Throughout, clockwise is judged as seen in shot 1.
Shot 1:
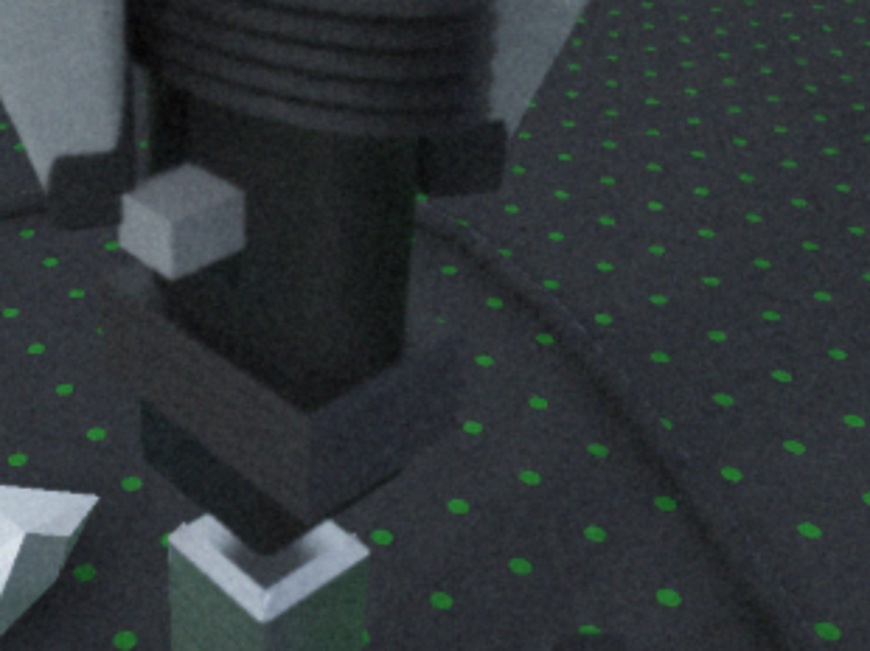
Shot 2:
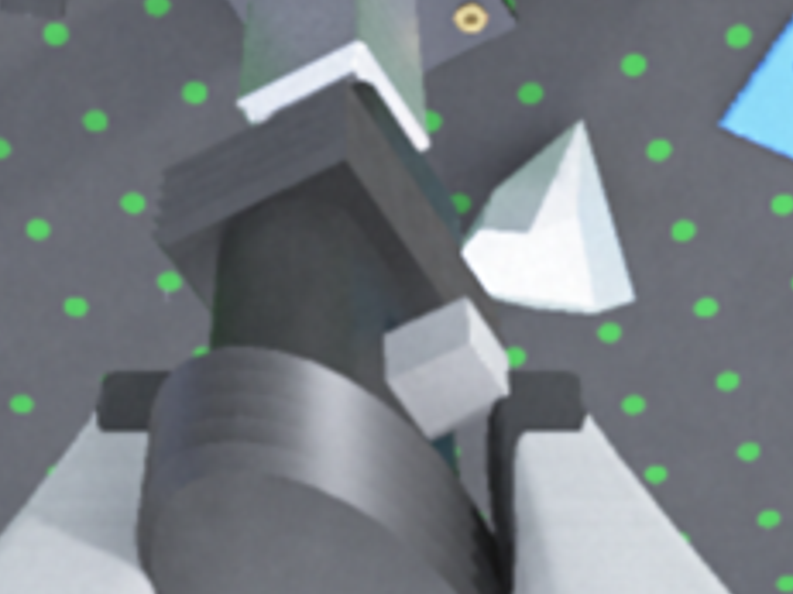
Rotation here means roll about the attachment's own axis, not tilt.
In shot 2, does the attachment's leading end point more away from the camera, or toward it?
Away
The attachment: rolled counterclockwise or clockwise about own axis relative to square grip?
Counterclockwise
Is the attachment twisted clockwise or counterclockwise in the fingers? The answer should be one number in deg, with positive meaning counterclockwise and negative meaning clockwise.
30
